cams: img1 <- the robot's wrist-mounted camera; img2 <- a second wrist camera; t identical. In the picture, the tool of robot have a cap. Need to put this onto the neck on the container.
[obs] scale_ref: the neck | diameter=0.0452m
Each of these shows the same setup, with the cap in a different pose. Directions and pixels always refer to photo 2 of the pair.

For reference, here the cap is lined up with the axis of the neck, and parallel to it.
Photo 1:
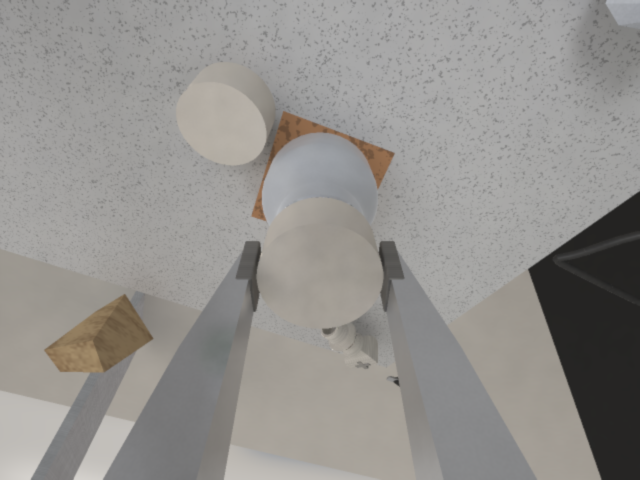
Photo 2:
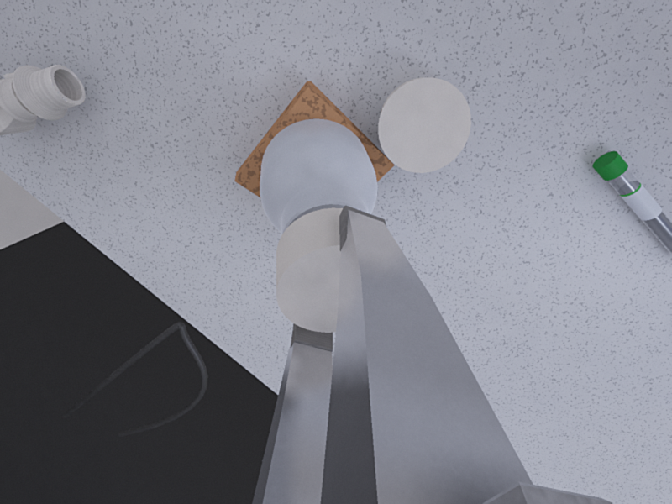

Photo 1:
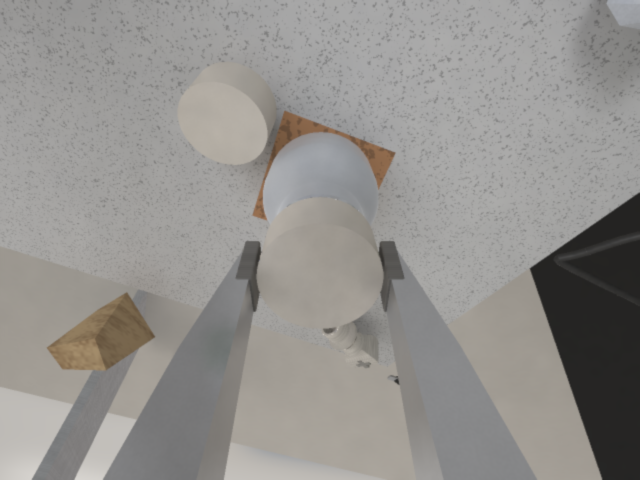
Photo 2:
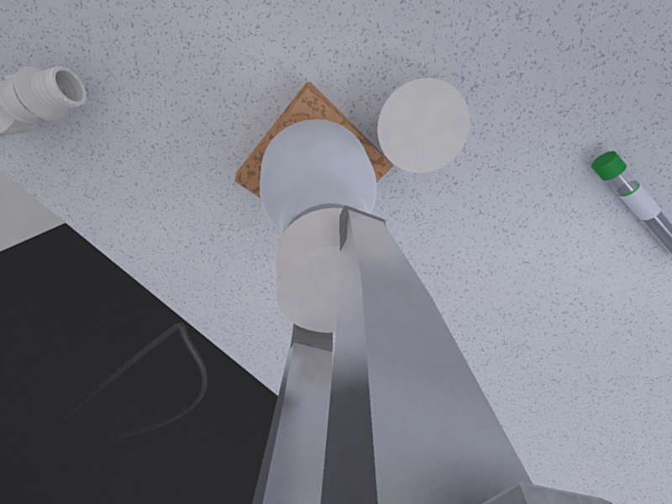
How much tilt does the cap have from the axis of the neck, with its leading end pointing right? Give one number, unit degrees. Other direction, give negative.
0

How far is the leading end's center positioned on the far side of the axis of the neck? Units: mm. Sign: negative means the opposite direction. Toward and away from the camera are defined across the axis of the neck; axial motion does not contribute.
0.0

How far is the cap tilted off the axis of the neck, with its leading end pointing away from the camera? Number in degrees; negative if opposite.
0

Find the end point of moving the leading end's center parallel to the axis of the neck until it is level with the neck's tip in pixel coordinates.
(328,242)

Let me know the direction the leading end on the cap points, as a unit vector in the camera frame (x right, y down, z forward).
[-0.13, -0.63, 0.77]

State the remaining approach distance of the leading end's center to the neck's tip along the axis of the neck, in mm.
8.7 mm

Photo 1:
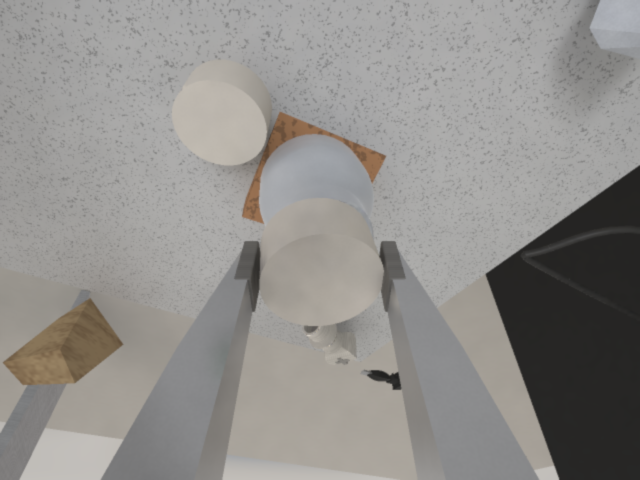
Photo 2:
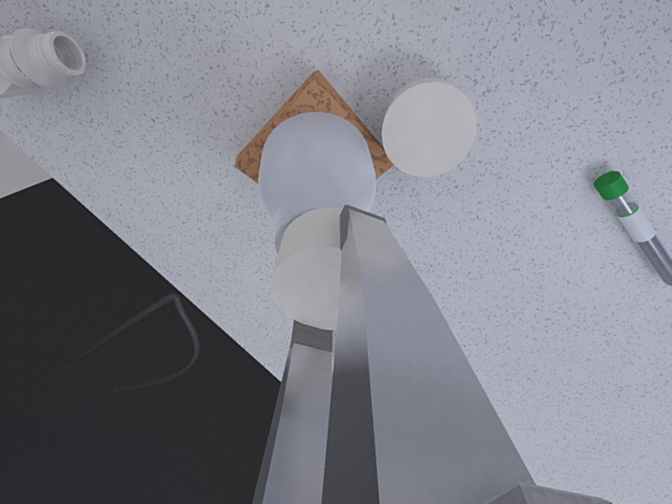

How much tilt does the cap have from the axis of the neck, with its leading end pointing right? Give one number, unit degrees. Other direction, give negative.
7

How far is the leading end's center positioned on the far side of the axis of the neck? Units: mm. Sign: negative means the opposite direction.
-4.5

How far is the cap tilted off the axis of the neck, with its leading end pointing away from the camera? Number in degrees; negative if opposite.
4

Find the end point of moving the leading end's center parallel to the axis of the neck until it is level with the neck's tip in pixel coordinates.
(333,238)

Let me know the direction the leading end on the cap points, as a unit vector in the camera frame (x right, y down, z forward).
[0.05, -0.66, 0.75]

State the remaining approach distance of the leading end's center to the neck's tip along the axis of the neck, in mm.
9.3 mm

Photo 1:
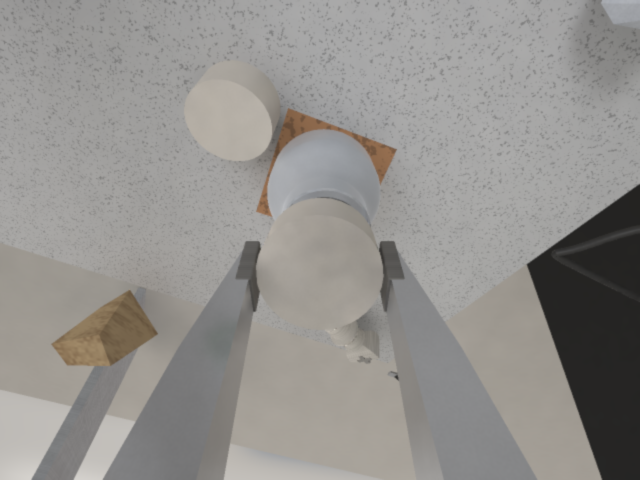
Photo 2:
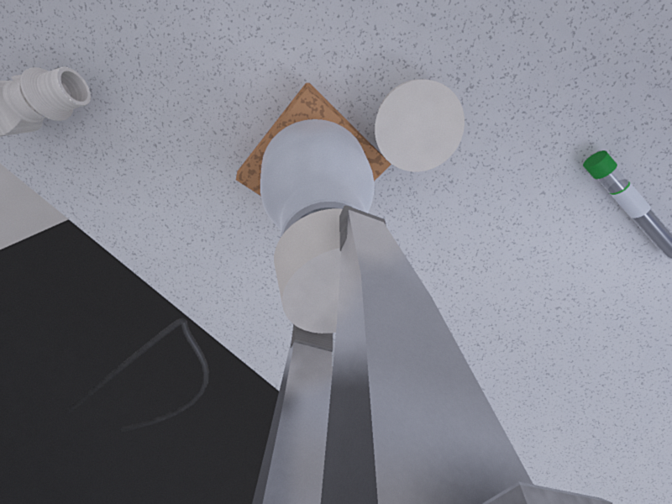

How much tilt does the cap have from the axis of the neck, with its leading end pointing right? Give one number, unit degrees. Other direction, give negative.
-7

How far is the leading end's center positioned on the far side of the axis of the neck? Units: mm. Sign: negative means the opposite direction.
-2.6

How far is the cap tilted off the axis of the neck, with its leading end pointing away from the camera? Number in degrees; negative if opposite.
-2

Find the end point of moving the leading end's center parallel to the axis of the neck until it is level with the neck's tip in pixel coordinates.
(324,235)

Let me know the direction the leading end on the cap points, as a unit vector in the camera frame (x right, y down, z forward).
[-0.26, -0.63, 0.74]

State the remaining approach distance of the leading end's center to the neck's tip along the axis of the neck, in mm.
14.7 mm

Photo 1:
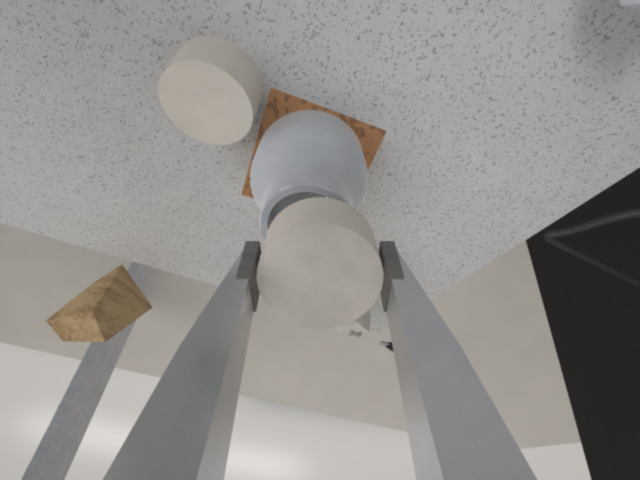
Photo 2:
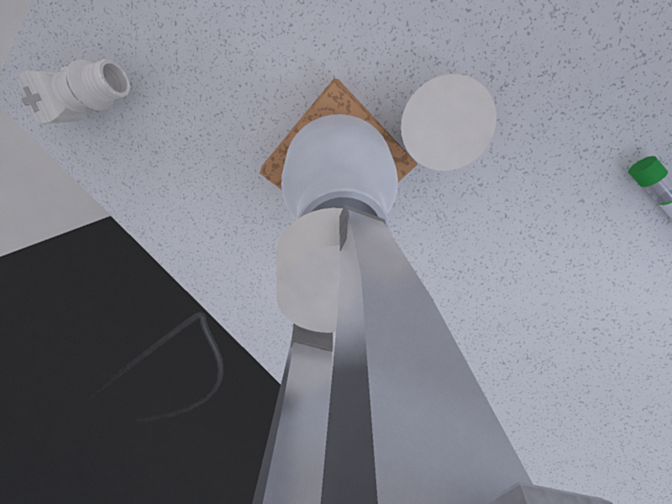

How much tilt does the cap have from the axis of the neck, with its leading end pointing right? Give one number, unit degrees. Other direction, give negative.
-6

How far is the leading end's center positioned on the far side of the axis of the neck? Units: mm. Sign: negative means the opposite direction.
4.2

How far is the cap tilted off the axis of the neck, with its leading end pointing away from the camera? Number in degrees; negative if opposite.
-3

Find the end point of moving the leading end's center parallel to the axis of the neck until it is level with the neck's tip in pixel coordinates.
(330,239)

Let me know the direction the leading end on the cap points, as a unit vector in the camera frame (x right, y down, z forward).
[-0.13, -0.63, 0.77]

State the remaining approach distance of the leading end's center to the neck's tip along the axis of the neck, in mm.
11.6 mm

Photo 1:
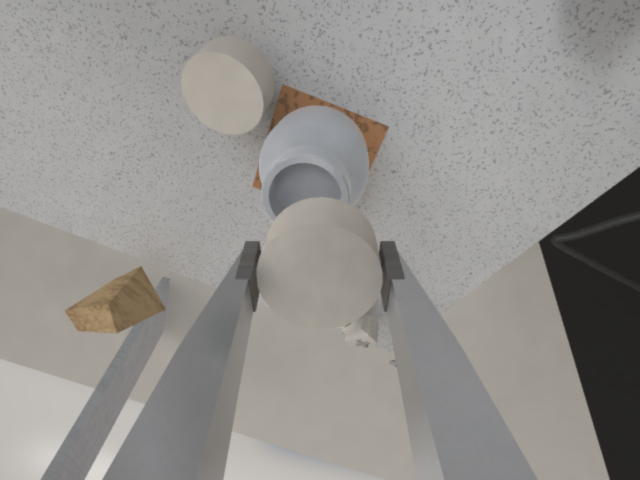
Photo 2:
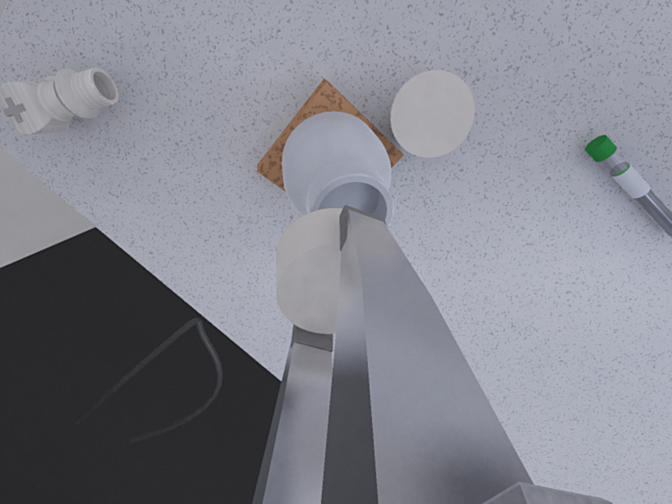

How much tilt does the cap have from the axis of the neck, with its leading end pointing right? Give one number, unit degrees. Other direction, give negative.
1

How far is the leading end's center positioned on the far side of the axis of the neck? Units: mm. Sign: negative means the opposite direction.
0.5

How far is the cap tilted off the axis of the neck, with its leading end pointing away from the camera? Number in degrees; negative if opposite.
-1

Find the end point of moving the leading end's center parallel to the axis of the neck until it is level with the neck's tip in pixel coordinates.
(323,225)

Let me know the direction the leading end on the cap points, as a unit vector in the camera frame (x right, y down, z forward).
[-0.14, -0.59, 0.80]

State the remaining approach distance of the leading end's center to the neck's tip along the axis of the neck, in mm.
26.9 mm
